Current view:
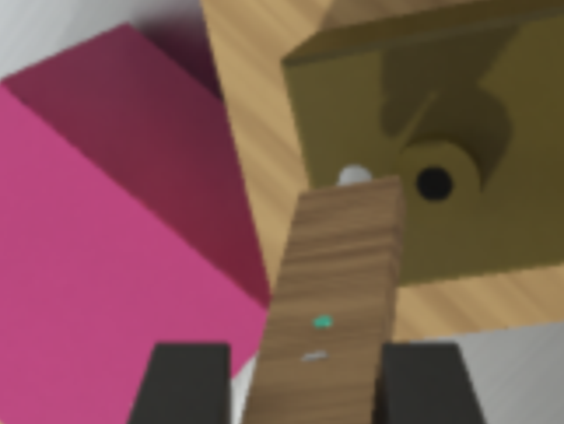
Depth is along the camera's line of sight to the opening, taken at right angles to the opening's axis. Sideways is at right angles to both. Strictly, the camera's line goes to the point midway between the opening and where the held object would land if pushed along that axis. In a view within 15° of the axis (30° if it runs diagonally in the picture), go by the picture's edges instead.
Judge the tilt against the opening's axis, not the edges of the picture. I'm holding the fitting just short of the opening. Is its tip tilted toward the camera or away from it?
Toward the camera.

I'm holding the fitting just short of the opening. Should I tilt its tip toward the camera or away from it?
Away from the camera.

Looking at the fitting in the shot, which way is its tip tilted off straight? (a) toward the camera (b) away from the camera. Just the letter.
a

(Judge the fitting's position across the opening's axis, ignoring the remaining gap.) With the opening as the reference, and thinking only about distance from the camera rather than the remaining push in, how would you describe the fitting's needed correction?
Closer to the camera

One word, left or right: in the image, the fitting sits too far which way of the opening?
left

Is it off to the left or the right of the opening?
left

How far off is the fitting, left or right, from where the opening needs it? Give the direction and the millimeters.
8.7 mm left

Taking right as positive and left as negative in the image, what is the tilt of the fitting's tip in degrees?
-11°

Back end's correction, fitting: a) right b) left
b

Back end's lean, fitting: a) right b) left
a
